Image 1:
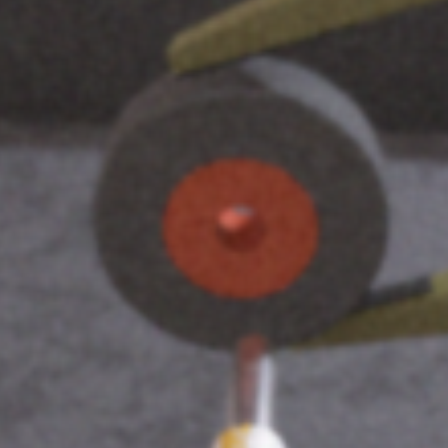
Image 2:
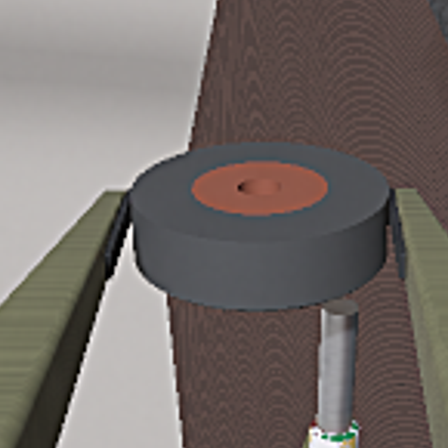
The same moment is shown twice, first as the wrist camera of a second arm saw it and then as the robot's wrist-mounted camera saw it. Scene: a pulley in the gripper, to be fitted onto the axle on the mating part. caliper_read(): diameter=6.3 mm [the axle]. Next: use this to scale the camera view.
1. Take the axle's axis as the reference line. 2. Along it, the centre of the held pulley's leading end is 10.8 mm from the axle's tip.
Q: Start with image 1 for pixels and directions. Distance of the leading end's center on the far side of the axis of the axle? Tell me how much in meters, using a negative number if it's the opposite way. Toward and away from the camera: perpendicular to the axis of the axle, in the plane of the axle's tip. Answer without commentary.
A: -0.0135

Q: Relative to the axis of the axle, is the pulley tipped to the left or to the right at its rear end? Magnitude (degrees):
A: 1° left

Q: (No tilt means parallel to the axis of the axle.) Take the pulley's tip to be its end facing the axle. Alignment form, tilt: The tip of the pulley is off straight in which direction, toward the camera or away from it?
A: The tip is off straight by 2° away from the camera.

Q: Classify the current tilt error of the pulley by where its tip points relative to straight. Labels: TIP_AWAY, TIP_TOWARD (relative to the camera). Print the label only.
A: TIP_AWAY
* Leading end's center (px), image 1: x=240, y=231
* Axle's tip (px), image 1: x=254, y=355
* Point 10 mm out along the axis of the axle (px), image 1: x=256, y=320
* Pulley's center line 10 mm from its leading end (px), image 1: x=243, y=198
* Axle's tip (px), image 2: x=340, y=306
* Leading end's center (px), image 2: x=261, y=253
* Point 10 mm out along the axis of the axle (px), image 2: x=343, y=254
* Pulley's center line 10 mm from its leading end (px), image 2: x=260, y=197
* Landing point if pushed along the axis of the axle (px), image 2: x=259, y=310
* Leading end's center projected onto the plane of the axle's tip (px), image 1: x=237, y=267
